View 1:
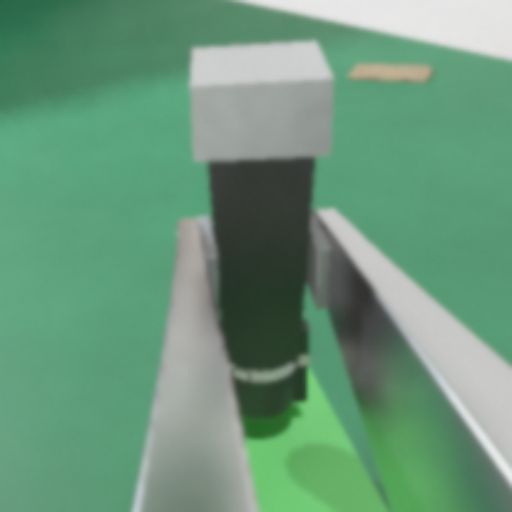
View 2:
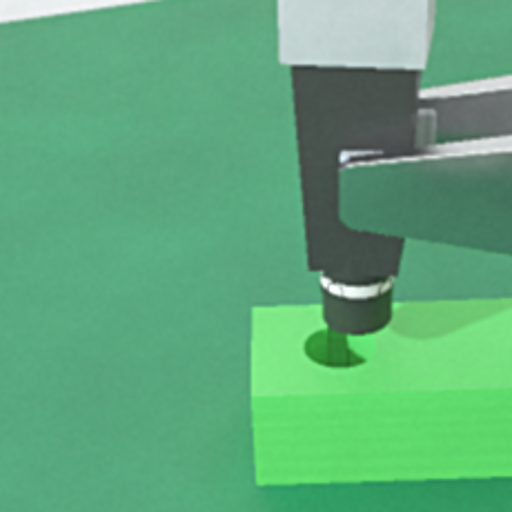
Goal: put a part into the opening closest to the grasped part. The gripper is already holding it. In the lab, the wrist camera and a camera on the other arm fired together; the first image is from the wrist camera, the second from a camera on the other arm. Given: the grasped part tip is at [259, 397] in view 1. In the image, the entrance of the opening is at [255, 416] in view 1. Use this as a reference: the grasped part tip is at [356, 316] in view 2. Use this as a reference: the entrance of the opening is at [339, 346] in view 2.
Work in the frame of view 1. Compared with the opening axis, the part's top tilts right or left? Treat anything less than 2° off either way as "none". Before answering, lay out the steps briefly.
Lower end at [259, 397]
50 mm back along its center line: [257, 170]
If it were straight, that would be at [257, 170]
The difference has a component of 0.0 px right
At about 5.72 px/mm, that's 0.0 / 5.72 = 0.0 mm
Its top leans asin(0.0 / 50) = 0° that way
Answer: none

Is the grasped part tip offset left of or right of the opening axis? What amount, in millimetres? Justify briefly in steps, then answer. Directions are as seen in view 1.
Lower end at [259, 397], opening at [255, 416]
Gap along the axis ≈ 7.4 mm
Pushed straight in, it lands at [259, 426]
Its miss has a component of 3.3 px right
Scale that way ≈ 4.82 px/mm
Offset = 3.3 / 4.82 = 0.7 mm
Answer: Right, 0.7 mm

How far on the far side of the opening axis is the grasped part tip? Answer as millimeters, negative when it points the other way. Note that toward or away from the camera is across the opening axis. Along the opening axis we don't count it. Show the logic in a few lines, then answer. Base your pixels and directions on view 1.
View 1: lower end at [259, 397], opening at [255, 416]
View 2: lower end at [356, 316], opening at [339, 346]
Let g be the gap along the axis, d the offset away from view 1's camera, and s the offset to the right in view 1
s ≈ 0.7 mm
In view 1 it looks 3.7 mm out along the axis: 0.78 g + 0.62 d = 3.7
In view 2 it looks 3.5 mm across the axis (right is positive): -0.98 d + 0.19 s = 3.5
Solving: g = 7.5 mm, d = -3.4 mm
Answer: -3.4

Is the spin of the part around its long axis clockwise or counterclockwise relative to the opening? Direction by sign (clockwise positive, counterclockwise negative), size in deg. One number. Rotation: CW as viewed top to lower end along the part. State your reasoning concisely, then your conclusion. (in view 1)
Across its lower end, its midline runs from [219, 398] to [298, 397]
Matched to the opening, that would run from [220, 402] to [297, 392]
So it's rolled about 12° clockwise
Answer: 12

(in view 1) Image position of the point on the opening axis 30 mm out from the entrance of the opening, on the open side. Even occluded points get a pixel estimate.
[254, 294]

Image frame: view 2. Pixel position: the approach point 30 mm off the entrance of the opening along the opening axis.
[339, 219]

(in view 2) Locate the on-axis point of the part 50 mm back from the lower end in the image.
[359, 81]

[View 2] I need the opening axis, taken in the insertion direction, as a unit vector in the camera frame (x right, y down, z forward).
[0.03, 0.82, 0.57]

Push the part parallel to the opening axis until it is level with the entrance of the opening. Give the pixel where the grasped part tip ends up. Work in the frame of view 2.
[356, 346]
